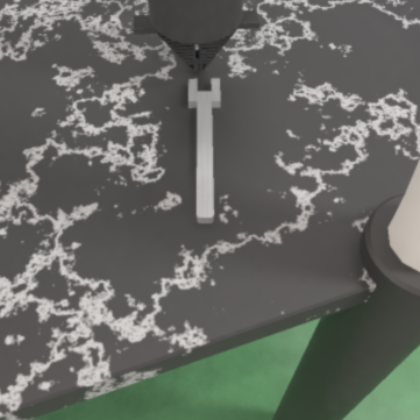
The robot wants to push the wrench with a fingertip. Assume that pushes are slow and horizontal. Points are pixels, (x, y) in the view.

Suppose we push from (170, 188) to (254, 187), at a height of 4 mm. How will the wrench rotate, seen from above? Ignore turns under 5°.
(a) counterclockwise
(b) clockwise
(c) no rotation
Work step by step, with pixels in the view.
In the view, it goes mostly right.
The center of mass is at (204, 138).
The push's line passes below the center of mass.
Pushing right, below the center of mass, turns it counterclockwise.
Answer: a
